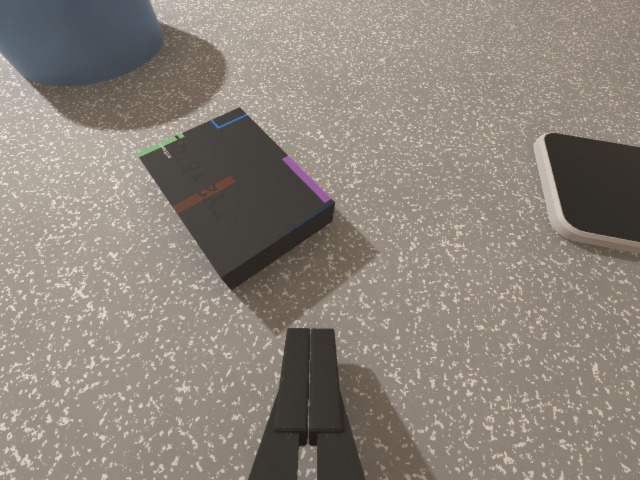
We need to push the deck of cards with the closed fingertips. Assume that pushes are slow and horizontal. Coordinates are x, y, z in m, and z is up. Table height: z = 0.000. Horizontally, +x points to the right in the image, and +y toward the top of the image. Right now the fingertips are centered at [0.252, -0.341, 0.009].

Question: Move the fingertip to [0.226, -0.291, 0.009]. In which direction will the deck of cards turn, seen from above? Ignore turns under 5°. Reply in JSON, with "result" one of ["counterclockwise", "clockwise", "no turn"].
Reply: {"result": "no turn"}

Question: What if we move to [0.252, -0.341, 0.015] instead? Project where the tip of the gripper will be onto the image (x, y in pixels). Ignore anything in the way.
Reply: [310, 330]

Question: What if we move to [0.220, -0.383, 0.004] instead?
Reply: [214, 464]
